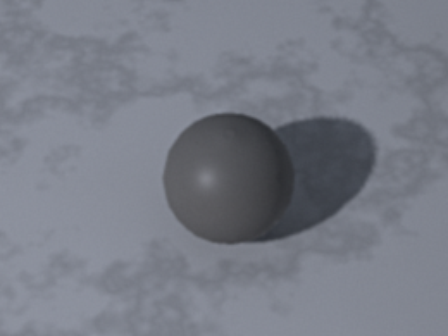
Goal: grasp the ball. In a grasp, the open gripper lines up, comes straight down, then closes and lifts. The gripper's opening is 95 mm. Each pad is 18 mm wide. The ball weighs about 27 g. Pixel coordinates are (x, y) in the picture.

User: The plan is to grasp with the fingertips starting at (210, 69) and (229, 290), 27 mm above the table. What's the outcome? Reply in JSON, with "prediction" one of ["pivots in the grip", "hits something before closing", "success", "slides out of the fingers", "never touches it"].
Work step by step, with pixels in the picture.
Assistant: Way in: clear.
The fingers overlap it by 18 mm from their tips.
Width at the pads: 42 mm
Once gripped, the pads press on it about 10° from head-on.
Weight: about 27 g
Center of mass: (228, 178), 3 mm horizontally from the middle of where it's gripped
The pads can hold that.
Answer: {"prediction": "success"}
